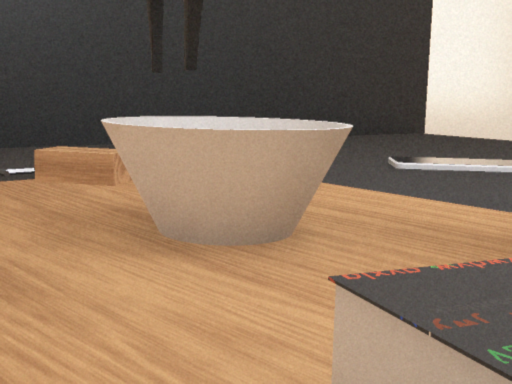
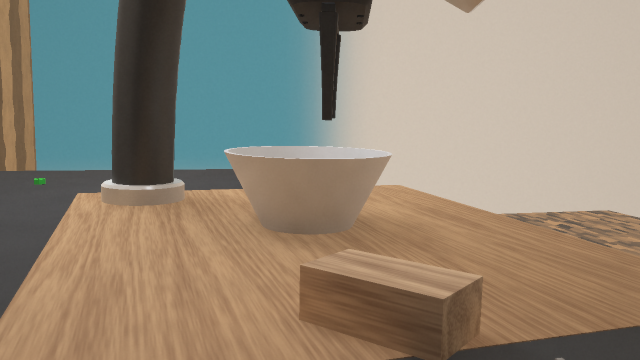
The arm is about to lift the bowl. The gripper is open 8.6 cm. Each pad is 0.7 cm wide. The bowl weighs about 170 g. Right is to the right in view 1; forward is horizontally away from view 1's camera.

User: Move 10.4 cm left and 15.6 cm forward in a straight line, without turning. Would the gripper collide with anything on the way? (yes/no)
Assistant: no
